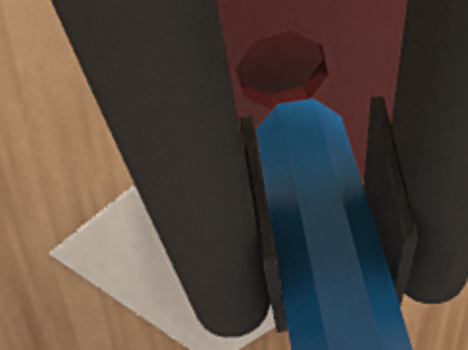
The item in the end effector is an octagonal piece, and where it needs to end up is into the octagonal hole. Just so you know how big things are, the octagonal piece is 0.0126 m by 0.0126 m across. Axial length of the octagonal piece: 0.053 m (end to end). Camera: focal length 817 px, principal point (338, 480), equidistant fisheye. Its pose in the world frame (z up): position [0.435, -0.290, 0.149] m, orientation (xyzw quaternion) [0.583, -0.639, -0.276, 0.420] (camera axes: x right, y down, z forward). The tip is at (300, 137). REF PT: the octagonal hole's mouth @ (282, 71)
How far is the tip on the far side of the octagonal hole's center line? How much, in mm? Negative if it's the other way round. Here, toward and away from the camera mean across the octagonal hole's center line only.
1.0

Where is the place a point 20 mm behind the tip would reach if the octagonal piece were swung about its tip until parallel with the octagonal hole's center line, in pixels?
(328, 221)

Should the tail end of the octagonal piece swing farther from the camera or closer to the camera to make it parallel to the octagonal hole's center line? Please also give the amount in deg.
4 degrees farther

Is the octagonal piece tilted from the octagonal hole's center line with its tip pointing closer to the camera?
No

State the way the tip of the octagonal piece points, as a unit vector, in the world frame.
[-0.06, -0.06, -1.00]

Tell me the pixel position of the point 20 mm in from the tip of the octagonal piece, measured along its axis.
(318, 215)

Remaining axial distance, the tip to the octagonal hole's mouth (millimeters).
18.0 mm

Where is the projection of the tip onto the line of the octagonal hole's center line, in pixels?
(302, 130)

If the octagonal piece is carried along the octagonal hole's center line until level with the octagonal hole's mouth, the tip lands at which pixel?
(280, 77)

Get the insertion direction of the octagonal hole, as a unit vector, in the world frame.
[0.00, 0.00, -1.00]

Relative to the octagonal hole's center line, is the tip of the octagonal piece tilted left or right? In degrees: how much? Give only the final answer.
3 degrees right

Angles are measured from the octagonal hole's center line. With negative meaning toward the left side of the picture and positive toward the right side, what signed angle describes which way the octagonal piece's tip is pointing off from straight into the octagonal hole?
+3°

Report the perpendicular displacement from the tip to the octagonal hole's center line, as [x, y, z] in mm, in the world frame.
[1.1, -0.4, 0.0]

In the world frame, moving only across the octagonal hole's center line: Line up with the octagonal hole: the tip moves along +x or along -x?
+x

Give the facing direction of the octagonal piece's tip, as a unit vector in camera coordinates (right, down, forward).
[-0.15, -0.82, 0.56]

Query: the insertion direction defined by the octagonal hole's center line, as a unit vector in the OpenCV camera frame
[-0.21, -0.84, 0.50]
